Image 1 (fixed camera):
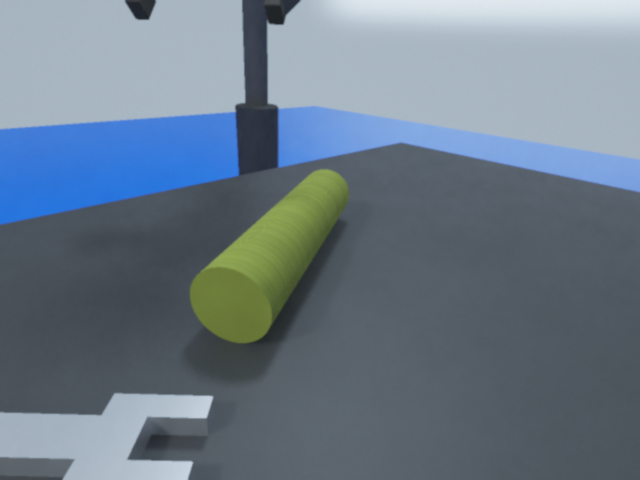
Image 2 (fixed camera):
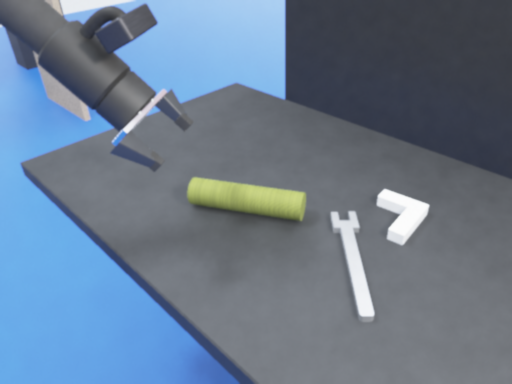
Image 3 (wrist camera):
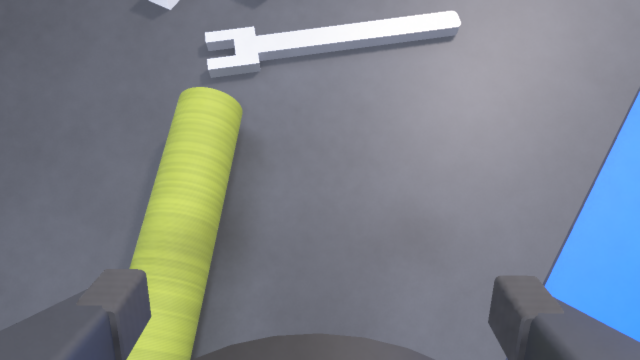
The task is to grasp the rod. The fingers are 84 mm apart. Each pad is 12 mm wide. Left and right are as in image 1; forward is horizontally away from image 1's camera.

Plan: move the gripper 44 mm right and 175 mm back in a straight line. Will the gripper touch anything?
No
